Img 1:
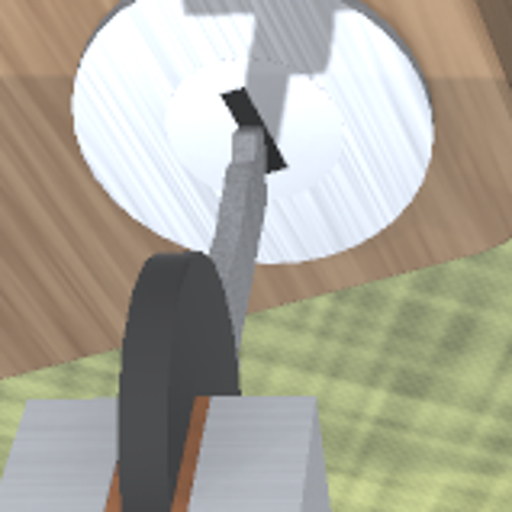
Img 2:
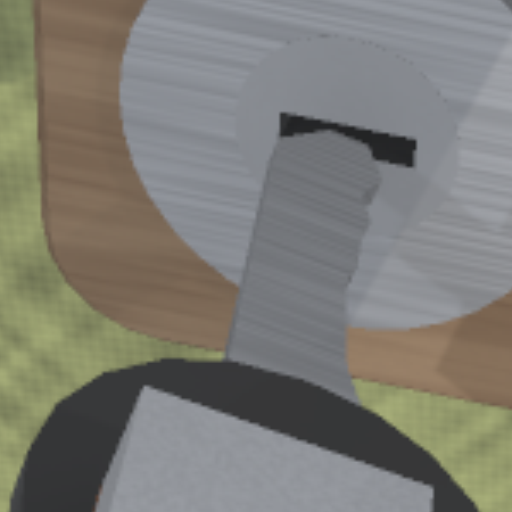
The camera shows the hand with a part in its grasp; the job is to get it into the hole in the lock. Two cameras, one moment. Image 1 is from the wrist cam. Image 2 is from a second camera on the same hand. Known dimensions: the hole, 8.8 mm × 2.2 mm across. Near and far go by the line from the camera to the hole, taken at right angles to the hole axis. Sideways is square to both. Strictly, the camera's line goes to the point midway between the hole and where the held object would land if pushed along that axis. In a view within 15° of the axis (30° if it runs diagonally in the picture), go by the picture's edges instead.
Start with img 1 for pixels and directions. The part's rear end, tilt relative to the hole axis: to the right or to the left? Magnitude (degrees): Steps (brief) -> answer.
Tip at (252, 141)
30 mm back along its center line: (203, 374)
If it were straight, that would be at (222, 411)
The difference has a component of 22.3 px to the left
At about 14.62 px/mm, that's 22.3 / 14.62 = 1.5 mm
Its rear end leans asin(1.5 / 30) = 3° that way, so its tip points to the right
Final answer: left, 3°
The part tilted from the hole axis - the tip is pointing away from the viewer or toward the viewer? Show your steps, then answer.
If it were straight, the part would be seen about 39° from end-on
It's seen about 33° from end-on
Its rear end leans 39 - 33 = 6° toward the viewer, so its tip points away from the viewer
Final answer: away
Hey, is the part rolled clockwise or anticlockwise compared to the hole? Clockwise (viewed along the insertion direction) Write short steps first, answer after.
Across its tip, its midline runs from (241, 141) to (264, 140)
Matched to the hole, that would run from (242, 144) to (263, 137)
So it's rolled about 17° clockwise
Final answer: clockwise
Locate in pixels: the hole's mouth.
(255, 131)
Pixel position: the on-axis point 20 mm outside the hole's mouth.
(236, 300)
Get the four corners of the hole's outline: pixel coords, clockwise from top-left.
(219, 93), (244, 86), (289, 167), (265, 174)
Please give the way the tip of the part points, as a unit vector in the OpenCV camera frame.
[-0.01, -0.69, 0.73]
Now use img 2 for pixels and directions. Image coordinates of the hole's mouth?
(347, 139)
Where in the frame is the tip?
(343, 149)
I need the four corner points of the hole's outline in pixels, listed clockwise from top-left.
(280, 111), (416, 138), (414, 167), (278, 140)
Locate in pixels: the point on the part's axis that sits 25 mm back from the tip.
(296, 398)
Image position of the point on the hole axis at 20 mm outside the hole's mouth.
(269, 320)
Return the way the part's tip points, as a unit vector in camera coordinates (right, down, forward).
[-0.01, -0.69, 0.73]
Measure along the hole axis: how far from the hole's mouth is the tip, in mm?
1.3 mm
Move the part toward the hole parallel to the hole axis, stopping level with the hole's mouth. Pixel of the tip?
(348, 138)
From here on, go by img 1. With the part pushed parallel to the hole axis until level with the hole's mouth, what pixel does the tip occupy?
(253, 131)
